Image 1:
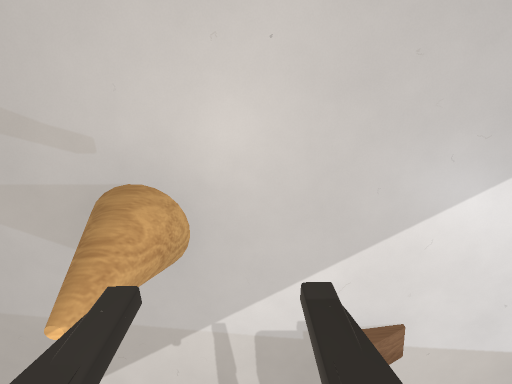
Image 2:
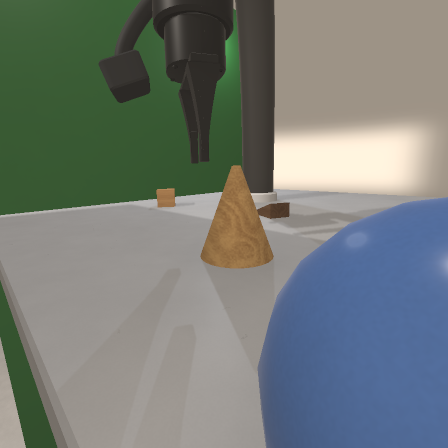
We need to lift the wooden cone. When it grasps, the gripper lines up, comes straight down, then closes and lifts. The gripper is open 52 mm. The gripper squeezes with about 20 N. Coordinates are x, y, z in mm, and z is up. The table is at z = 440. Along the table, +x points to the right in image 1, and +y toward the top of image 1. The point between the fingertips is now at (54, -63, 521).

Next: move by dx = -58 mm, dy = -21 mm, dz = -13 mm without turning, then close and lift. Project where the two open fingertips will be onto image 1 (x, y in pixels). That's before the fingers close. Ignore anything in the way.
(15, 314) and (147, 311)

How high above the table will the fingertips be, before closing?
68 mm

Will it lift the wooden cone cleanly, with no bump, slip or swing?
Yes
